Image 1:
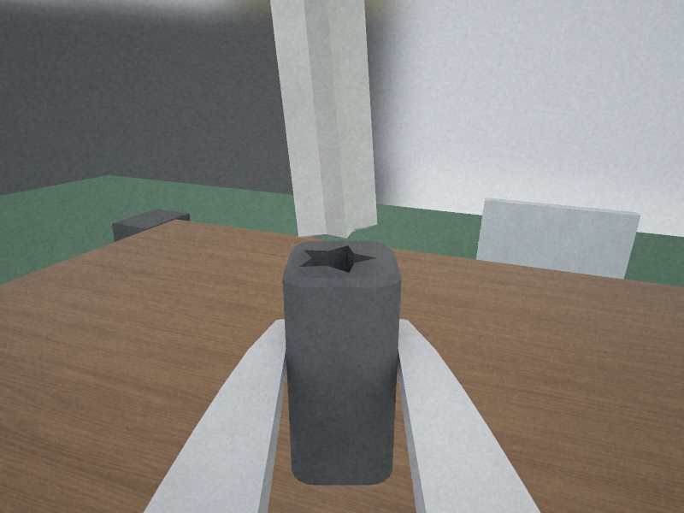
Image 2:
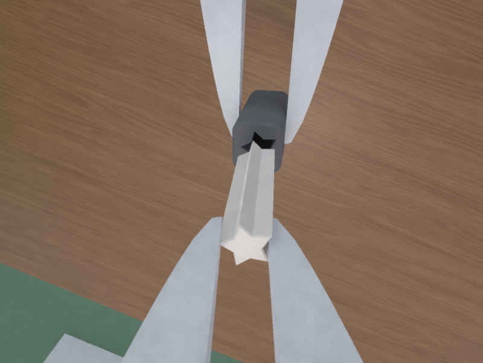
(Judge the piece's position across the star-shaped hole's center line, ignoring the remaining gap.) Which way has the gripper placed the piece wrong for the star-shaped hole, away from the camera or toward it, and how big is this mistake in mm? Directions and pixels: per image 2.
Away from the camera, 2.4 mm.
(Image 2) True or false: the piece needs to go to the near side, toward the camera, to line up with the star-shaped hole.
True
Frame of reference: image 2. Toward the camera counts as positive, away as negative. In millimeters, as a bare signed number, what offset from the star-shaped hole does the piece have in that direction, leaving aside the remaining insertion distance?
-2.4
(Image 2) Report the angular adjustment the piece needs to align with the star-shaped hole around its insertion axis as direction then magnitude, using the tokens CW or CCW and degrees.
CCW 3
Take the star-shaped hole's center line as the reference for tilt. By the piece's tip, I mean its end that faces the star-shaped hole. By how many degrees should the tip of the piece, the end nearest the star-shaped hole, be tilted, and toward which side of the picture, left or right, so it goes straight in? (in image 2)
5° to the right
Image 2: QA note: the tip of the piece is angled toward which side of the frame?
Left
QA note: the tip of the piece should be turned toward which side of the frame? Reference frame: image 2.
Right
